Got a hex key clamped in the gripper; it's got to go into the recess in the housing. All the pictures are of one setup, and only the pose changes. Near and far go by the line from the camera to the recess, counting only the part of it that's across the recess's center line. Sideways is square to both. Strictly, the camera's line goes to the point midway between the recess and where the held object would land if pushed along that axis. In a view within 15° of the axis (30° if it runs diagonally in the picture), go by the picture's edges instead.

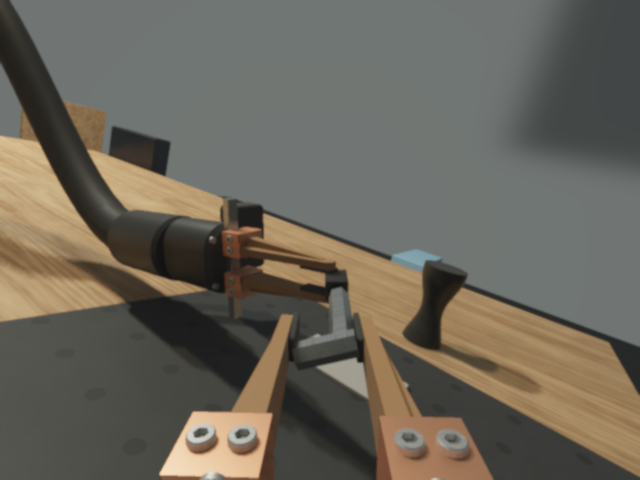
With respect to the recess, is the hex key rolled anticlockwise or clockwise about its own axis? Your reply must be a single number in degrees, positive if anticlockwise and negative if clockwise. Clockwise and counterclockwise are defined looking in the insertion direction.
15
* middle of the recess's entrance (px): (336,291)
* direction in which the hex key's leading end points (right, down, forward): [0.03, -0.22, 0.97]

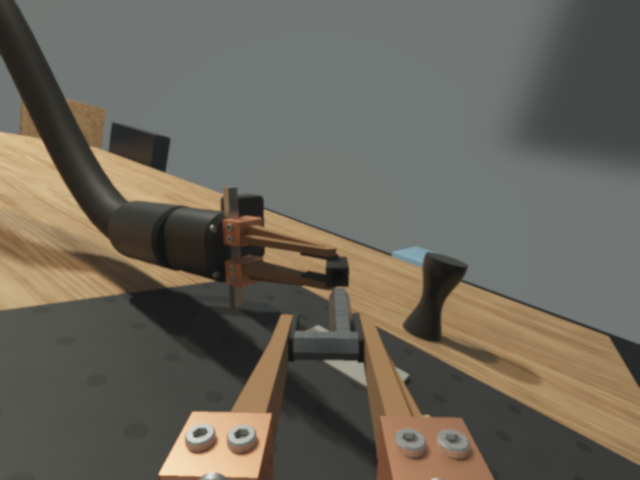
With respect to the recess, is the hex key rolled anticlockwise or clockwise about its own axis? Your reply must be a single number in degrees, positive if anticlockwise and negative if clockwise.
0
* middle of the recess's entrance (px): (337,277)
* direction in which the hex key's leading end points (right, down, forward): [0.03, -0.23, 0.97]

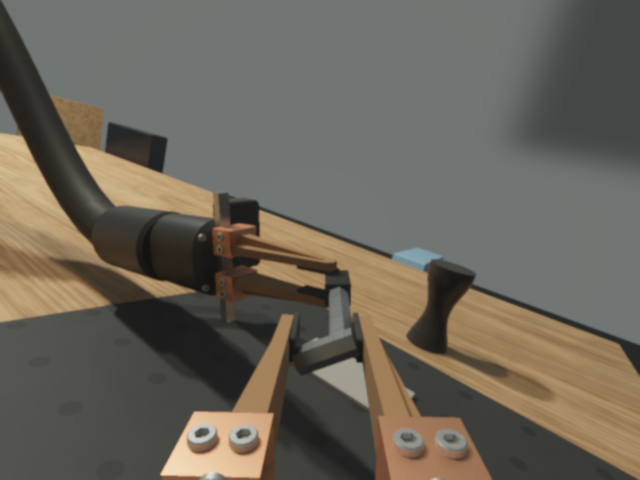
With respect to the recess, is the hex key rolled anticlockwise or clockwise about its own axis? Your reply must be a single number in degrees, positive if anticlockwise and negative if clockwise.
22
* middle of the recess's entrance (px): (337,295)
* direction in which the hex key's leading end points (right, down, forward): [0.03, -0.23, 0.97]

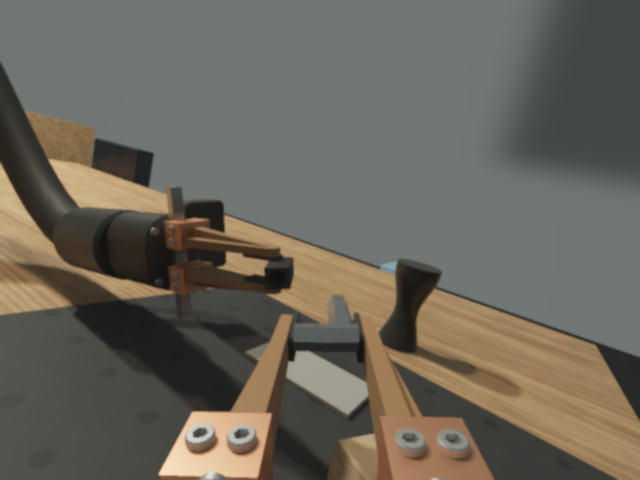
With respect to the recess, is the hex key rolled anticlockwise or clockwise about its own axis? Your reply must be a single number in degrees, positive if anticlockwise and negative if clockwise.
-1
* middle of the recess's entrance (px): (277,278)
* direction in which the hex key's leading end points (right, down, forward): [0.01, -0.09, 1.00]

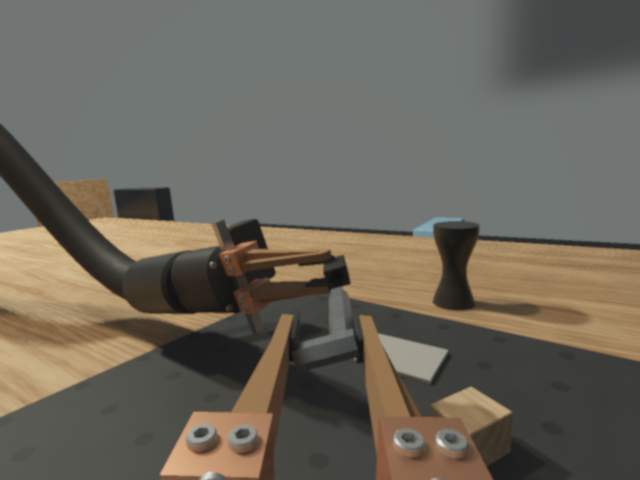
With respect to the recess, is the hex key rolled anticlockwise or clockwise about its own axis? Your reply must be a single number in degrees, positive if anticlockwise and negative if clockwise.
0
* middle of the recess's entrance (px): (337,278)
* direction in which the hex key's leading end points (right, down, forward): [0.03, -0.23, 0.97]

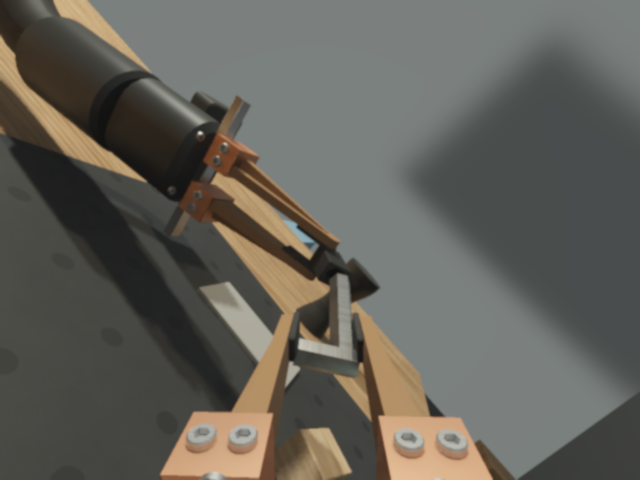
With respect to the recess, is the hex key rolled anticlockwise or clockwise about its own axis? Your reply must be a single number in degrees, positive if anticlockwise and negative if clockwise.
18
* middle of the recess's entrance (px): (334,276)
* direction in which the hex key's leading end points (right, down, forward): [0.04, -0.50, 0.86]

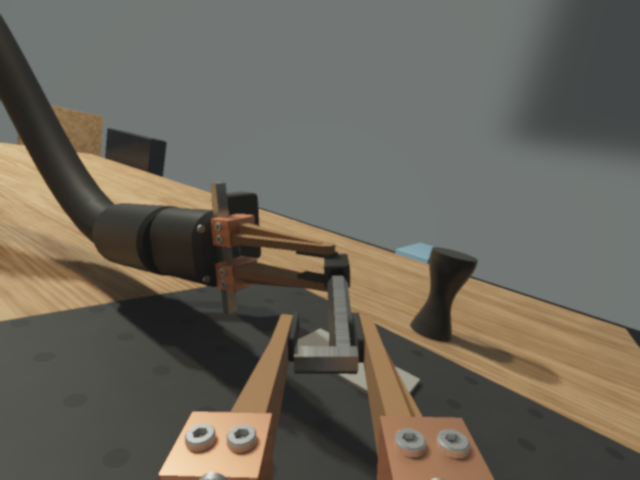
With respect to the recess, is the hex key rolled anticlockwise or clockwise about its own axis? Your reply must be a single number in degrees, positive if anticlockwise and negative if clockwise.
-2
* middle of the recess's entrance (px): (337,277)
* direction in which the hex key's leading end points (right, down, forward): [0.02, -0.47, 0.88]

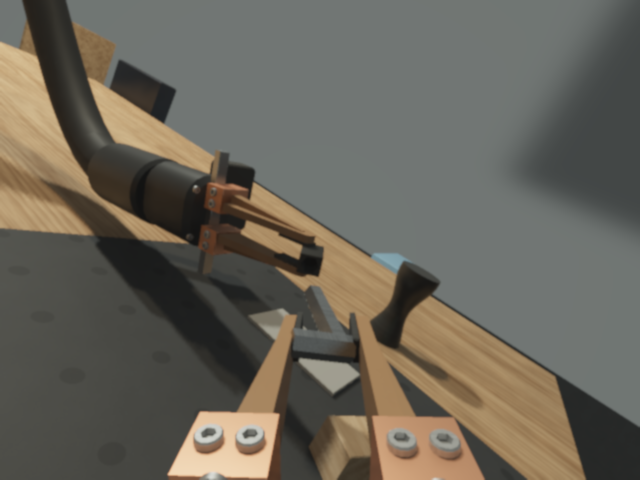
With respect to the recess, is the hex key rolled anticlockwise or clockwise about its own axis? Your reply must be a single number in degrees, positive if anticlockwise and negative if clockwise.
-1
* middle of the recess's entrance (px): (309,265)
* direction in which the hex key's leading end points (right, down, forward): [-0.19, -0.27, 0.94]
